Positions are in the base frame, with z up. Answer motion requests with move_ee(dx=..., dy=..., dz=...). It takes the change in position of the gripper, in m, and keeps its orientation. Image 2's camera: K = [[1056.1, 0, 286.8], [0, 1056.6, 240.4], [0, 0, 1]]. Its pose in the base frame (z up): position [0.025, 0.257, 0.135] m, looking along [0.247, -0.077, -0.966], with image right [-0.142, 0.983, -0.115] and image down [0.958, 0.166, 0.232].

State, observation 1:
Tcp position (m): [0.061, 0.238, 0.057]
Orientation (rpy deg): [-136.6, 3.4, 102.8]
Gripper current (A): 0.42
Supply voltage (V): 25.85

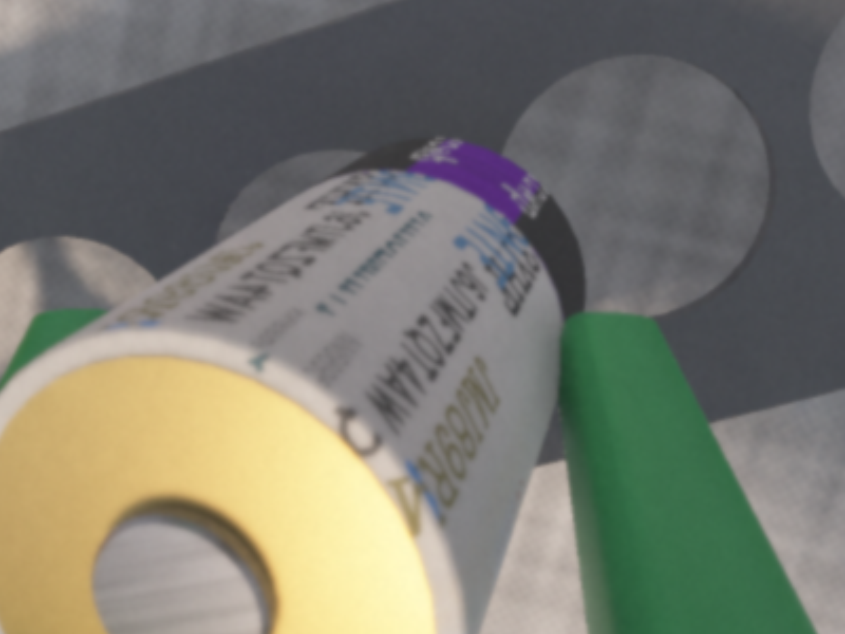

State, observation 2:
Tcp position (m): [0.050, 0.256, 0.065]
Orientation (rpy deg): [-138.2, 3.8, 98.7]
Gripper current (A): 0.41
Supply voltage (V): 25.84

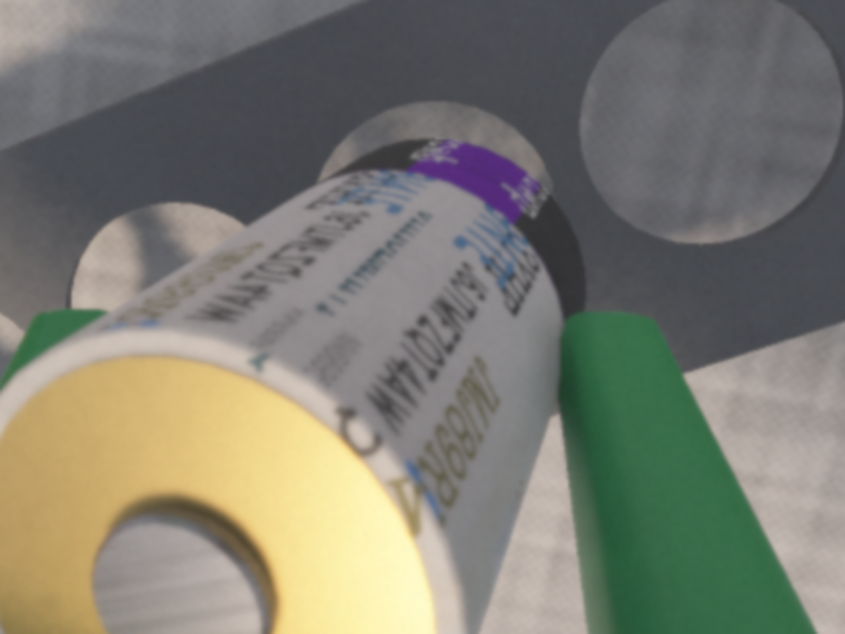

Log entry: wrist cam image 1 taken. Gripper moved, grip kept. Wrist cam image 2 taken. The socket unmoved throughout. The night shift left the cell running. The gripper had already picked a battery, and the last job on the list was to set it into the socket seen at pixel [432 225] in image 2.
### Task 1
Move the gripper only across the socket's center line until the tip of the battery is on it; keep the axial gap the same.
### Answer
move_ee(dx=0.000, dy=0.000, dz=0.000)
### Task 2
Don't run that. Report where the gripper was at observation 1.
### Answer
[0.061, 0.238, 0.057]
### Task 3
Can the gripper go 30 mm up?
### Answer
move_ee(dx=0.000, dy=0.000, dz=0.030)
